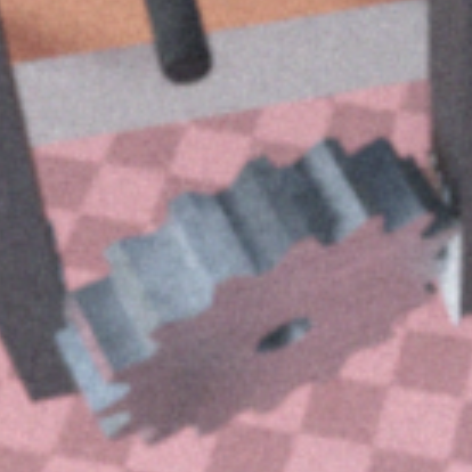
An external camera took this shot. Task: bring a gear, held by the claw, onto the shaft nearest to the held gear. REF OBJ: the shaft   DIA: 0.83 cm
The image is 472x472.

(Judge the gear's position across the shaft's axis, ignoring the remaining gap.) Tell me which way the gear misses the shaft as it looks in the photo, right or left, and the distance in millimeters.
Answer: Right, 0.8 millimeters

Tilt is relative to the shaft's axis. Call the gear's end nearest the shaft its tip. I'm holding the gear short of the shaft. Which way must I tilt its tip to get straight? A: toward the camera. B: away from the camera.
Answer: B

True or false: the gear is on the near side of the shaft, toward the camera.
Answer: False

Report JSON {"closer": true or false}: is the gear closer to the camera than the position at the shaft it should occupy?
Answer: {"closer": false}

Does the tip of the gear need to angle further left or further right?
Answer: Further right

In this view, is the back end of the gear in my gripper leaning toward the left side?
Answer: No

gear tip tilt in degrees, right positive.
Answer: -13
